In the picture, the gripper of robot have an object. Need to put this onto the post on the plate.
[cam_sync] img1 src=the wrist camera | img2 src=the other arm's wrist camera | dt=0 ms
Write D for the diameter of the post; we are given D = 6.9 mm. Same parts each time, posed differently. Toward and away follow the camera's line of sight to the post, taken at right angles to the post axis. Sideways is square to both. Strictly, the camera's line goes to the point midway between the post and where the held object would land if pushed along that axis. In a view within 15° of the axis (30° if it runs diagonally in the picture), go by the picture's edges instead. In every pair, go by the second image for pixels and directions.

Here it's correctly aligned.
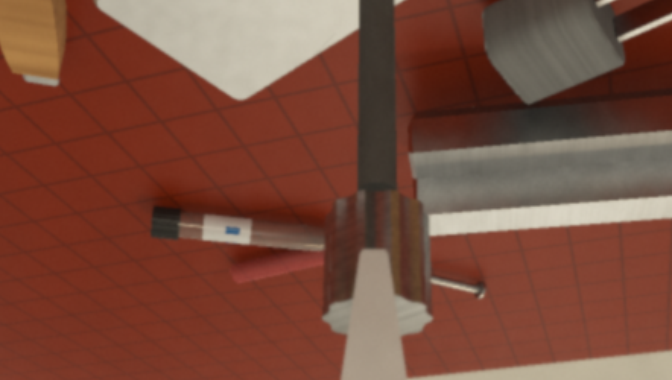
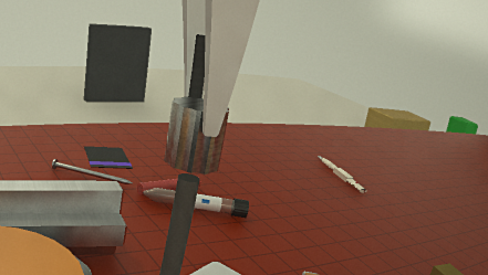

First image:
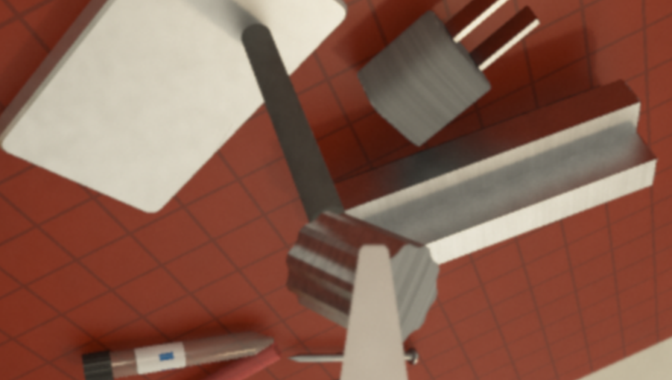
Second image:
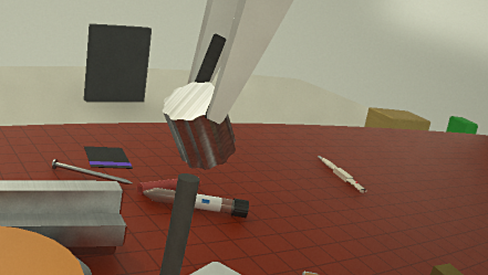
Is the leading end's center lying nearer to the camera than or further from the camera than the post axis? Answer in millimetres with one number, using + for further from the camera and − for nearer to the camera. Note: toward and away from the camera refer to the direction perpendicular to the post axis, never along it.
-1.5
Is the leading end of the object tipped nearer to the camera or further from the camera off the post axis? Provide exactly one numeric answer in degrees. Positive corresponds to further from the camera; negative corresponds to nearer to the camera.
26
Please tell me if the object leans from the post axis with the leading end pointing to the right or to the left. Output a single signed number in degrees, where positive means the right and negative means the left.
22

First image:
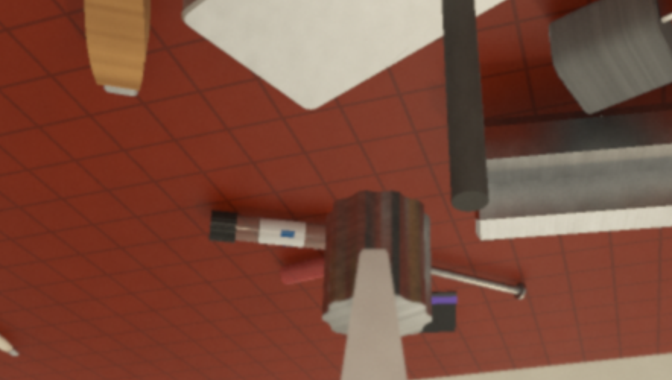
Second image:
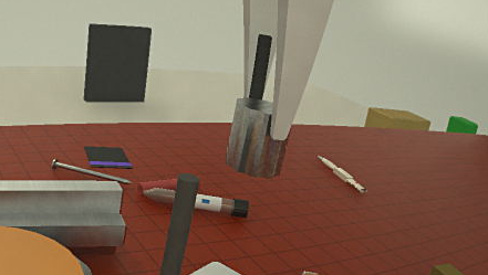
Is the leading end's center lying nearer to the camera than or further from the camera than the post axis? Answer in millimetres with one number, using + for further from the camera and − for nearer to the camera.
-1.4
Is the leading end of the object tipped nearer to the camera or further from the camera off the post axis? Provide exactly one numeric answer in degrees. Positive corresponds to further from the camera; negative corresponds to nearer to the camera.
0
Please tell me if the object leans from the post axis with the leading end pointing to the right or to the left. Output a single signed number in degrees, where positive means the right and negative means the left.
-1

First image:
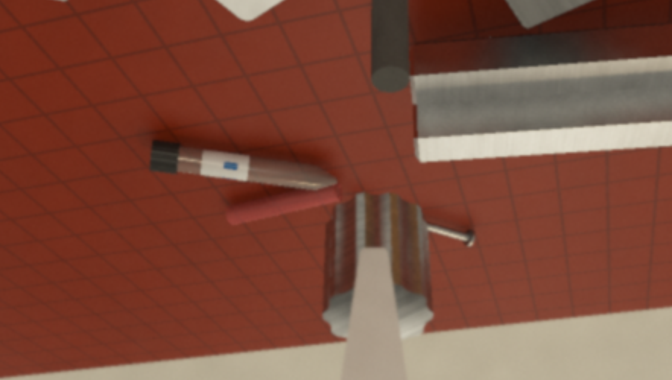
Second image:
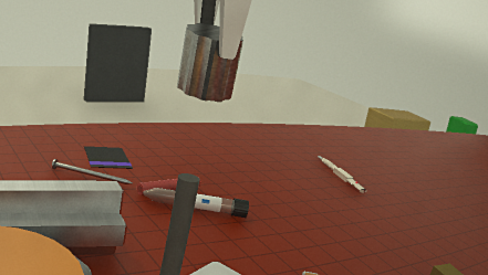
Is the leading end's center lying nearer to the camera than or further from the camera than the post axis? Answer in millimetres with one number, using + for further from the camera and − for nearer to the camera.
6.8
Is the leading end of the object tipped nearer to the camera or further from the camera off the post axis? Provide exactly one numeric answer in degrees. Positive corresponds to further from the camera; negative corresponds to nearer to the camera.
10
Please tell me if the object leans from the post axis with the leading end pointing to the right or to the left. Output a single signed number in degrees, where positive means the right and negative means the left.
-3

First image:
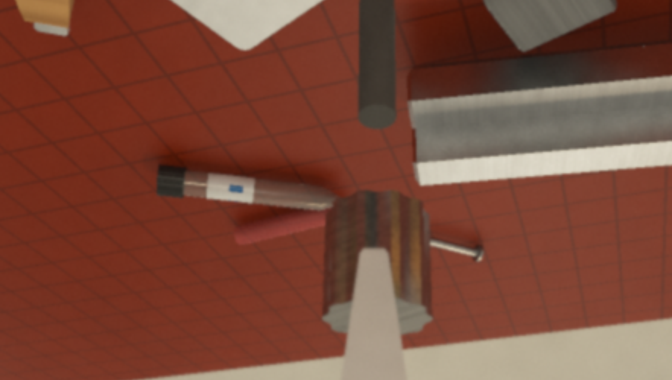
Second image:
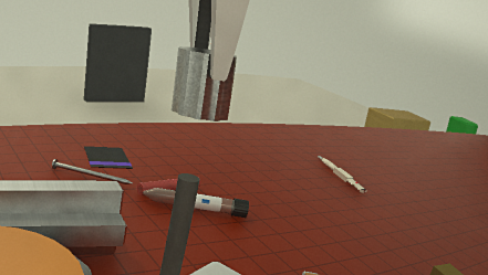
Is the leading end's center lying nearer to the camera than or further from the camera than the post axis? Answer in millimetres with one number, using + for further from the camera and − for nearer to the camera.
-0.1
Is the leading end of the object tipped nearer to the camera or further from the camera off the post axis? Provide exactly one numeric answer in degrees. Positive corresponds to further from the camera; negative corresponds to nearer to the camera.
-2
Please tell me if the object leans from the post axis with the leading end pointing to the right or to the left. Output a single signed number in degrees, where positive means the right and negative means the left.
1
